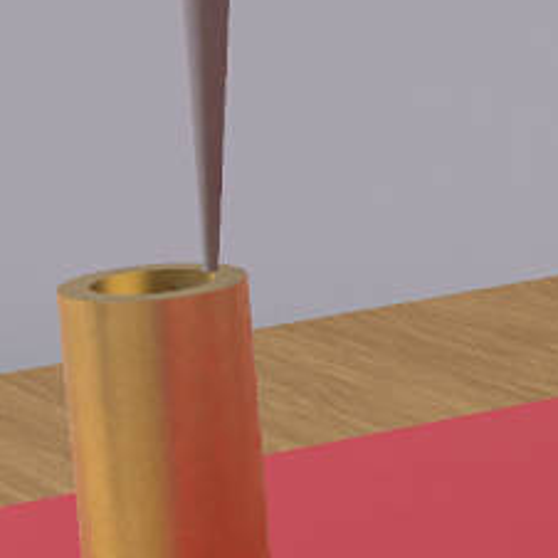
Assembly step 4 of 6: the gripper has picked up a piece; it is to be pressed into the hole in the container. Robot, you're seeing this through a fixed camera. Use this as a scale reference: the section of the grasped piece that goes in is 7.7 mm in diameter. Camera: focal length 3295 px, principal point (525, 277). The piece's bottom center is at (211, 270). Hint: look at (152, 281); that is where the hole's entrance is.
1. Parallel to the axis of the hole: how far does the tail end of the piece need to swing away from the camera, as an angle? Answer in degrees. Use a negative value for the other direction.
1.9
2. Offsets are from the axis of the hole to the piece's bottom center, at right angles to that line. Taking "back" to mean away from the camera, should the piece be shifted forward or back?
back
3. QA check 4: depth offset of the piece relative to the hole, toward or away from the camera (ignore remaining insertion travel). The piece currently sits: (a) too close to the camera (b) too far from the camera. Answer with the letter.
a
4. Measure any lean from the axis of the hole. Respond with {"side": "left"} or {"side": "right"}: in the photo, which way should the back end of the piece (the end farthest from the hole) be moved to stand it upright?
{"side": "left"}
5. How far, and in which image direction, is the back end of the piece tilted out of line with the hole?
3.6° to the right
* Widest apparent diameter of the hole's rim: 126 px
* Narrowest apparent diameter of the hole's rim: 24 px
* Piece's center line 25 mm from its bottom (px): (206, 33)
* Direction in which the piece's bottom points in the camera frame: [0.00, 0.98, 0.22]
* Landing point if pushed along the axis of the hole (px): (212, 284)
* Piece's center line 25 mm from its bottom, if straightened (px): (190, 32)
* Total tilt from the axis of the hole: 4.1°
